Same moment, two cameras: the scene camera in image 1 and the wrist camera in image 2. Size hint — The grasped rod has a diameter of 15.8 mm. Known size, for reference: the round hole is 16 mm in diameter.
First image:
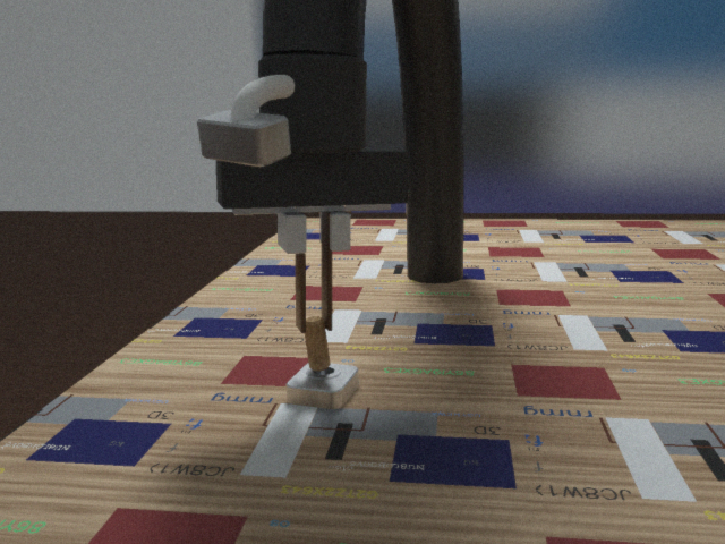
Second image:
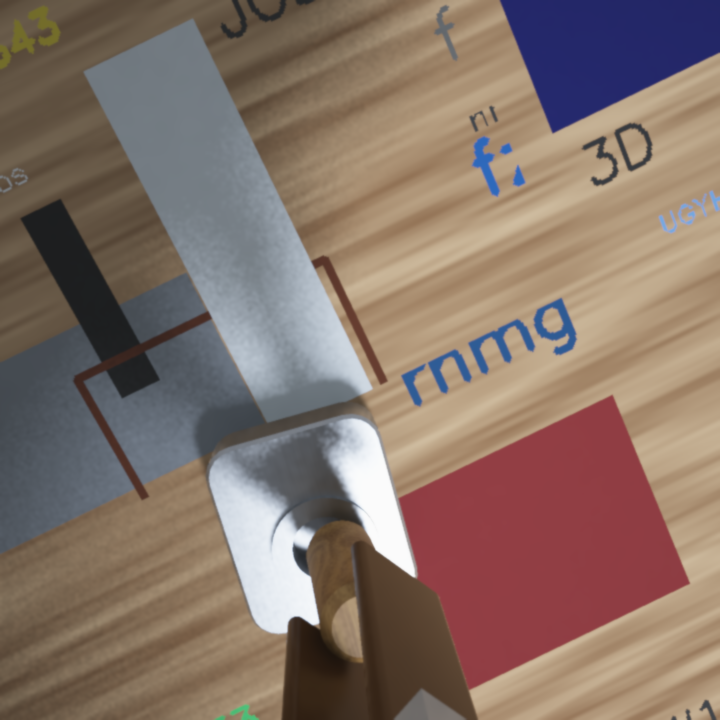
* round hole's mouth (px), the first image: [323, 370]
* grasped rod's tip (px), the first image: [320, 367]
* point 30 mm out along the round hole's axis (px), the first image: [322, 332]
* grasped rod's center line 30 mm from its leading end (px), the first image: [314, 330]
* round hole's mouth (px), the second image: [326, 548]
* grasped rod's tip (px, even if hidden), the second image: [339, 550]
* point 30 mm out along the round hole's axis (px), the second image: [331, 615]
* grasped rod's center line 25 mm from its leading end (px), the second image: [353, 595]
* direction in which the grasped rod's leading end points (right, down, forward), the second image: [-0.14, -0.09, 0.99]
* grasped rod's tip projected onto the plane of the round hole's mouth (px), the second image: [339, 547]
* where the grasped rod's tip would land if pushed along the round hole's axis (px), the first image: [320, 370]

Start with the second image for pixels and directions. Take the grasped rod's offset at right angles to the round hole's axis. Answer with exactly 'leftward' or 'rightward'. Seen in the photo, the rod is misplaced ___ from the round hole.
rightward

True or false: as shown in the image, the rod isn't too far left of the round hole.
True

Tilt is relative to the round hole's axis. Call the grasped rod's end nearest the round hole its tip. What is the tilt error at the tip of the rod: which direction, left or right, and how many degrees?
Left, 4°

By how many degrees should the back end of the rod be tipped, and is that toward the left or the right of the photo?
4°, toward the left.

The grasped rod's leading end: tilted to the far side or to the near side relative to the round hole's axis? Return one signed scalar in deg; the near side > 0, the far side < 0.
-4

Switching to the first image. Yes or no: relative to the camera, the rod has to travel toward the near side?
Yes
